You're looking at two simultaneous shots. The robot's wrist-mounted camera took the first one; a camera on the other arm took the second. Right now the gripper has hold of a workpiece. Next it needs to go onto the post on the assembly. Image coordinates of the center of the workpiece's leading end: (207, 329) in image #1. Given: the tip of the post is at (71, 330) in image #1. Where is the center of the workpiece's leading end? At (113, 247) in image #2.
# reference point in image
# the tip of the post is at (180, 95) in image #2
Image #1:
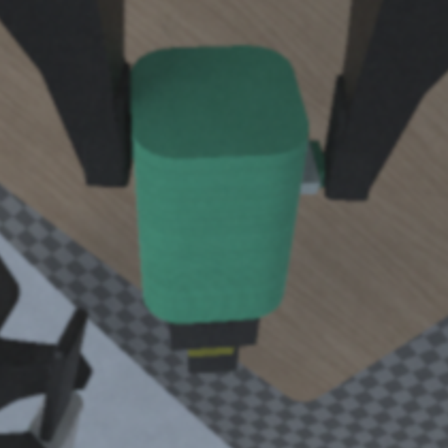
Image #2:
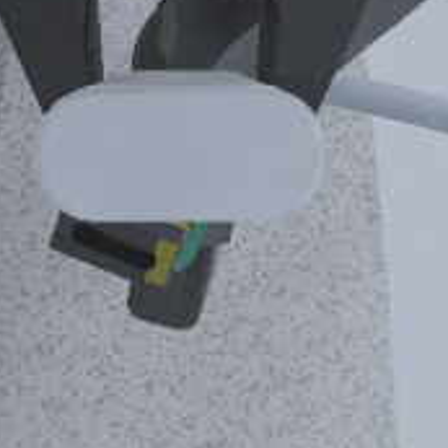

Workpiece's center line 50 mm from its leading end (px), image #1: (213, 183)
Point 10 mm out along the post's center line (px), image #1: (77, 301)
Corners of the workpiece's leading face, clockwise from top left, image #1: (180, 290), (226, 287), (237, 371), (187, 375)
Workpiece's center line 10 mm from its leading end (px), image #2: (124, 228)
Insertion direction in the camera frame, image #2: [0.00, 0.13, -0.99]
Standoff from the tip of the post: 2.7 mm
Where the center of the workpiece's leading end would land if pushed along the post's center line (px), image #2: (112, 249)
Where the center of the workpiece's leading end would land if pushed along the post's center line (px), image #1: (205, 336)

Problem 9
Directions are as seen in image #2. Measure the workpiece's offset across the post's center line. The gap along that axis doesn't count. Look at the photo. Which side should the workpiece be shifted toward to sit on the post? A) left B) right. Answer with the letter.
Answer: B

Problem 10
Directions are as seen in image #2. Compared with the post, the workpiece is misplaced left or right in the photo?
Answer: Left

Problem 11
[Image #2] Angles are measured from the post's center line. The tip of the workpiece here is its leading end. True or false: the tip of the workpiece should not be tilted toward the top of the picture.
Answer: False

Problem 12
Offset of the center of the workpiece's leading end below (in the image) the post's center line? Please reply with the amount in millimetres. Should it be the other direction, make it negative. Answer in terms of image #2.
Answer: 30.3

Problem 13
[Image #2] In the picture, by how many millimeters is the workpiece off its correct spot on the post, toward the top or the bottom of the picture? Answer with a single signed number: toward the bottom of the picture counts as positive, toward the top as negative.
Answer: +30.3 mm

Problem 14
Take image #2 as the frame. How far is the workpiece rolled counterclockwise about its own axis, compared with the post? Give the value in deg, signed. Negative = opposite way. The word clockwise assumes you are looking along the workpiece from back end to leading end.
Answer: 20.3

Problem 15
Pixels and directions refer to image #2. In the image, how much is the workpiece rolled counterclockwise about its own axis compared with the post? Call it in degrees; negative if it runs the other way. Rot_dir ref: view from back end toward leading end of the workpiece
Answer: 20.3

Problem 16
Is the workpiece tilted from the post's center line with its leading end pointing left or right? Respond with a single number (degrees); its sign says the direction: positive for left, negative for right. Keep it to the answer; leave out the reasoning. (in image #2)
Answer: 10.2

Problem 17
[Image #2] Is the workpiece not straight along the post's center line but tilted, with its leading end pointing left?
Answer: Yes

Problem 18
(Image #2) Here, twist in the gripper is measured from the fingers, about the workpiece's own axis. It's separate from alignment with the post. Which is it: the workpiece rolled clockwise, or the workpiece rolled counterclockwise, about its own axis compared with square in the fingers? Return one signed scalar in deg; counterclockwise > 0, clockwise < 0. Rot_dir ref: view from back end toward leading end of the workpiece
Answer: 8.5

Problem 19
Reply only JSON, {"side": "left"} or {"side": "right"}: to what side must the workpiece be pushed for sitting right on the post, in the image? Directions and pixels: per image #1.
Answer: {"side": "left"}
